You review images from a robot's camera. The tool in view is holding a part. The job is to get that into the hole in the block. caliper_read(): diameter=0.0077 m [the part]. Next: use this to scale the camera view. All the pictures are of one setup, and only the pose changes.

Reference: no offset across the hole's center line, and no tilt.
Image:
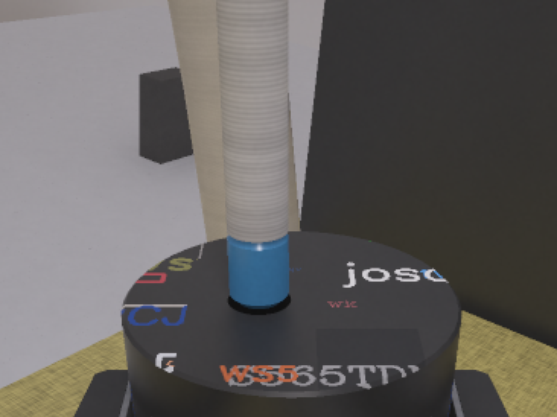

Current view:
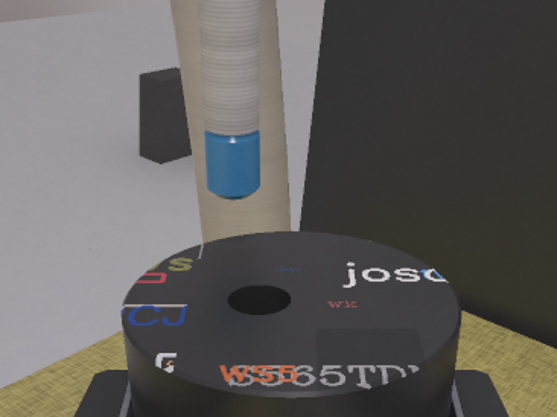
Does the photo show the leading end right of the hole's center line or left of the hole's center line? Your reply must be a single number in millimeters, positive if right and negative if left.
-3.1
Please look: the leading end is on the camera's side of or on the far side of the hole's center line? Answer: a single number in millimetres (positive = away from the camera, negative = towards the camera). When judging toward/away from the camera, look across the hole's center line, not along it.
18.7
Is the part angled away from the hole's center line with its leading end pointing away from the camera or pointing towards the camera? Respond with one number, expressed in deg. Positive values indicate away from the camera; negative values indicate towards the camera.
3
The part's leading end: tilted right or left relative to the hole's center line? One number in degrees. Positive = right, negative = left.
-1

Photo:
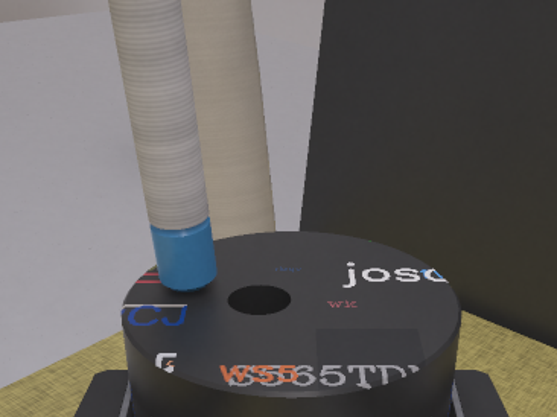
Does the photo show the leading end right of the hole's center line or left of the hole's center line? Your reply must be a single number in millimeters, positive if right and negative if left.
-9.1
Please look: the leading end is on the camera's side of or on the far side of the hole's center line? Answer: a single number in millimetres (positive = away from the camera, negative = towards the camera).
4.6
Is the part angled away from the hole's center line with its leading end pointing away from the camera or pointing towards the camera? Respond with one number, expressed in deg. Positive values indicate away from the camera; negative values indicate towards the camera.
4
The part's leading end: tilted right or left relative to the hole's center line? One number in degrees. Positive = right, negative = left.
4

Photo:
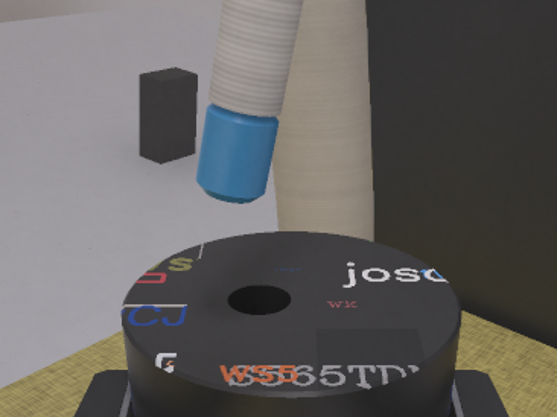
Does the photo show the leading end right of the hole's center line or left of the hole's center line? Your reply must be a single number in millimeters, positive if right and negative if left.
-3.2
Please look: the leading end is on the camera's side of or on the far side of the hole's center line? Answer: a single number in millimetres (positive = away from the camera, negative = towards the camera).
-8.6
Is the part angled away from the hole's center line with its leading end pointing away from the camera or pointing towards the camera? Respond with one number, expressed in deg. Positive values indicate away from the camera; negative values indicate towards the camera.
-2
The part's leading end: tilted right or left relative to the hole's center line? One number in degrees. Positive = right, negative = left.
-12

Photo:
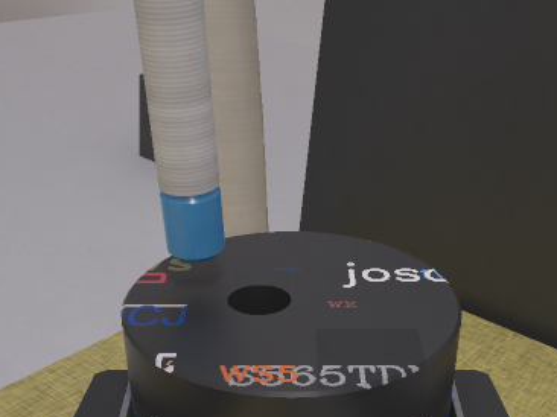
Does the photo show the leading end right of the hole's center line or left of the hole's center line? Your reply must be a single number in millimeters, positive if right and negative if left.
-7.9
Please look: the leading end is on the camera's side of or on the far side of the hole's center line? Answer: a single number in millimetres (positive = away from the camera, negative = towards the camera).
6.1
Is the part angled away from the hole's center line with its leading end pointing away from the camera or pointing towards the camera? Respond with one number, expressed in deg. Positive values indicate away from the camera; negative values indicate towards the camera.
2
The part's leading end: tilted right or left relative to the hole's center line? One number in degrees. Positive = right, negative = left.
2

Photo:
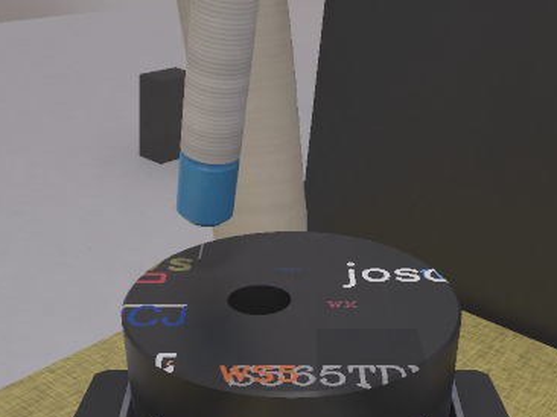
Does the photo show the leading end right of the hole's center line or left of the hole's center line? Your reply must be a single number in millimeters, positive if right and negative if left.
-6.8
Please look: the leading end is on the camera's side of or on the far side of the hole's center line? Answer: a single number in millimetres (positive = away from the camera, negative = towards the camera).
10.0
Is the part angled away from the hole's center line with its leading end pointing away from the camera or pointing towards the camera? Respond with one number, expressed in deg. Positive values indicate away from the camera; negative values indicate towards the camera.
9
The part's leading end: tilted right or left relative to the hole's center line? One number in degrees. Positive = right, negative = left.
-8
